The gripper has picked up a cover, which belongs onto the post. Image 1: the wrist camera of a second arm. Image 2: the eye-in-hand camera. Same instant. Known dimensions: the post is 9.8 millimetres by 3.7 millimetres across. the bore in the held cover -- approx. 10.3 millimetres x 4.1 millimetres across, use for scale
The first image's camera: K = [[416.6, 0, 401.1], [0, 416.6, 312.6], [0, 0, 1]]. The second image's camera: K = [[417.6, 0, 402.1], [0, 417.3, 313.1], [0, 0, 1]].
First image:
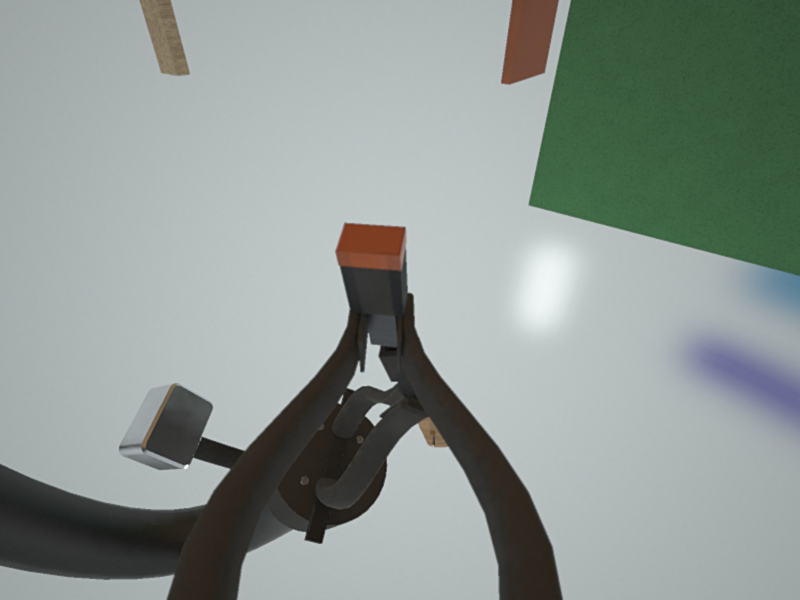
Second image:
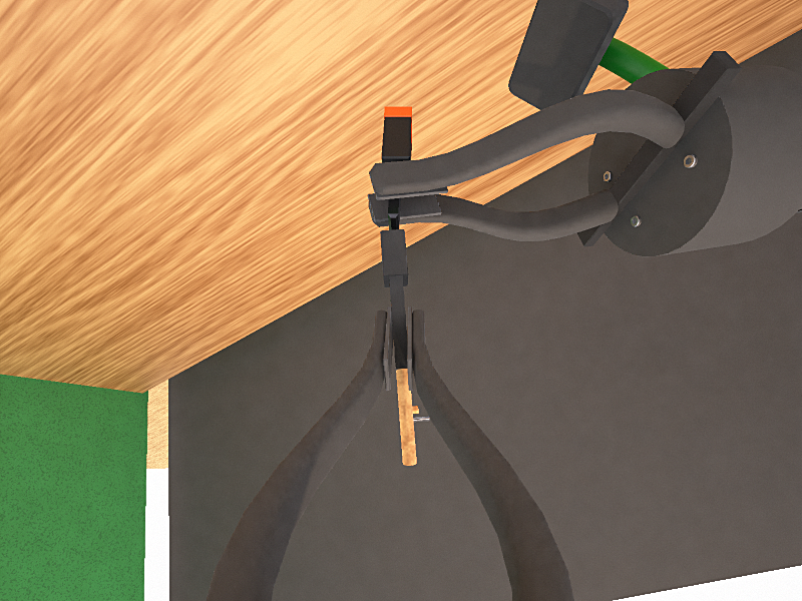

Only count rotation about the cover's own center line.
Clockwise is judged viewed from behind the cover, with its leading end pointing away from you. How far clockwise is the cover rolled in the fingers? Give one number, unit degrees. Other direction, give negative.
2.6
